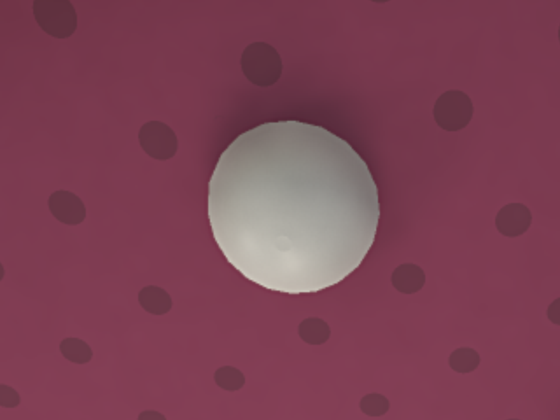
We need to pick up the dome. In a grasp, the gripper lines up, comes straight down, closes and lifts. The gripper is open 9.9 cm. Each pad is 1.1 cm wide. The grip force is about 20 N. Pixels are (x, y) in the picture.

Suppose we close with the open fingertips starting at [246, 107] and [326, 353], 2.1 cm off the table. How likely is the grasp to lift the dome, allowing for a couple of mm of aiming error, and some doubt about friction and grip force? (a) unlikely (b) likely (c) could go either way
a
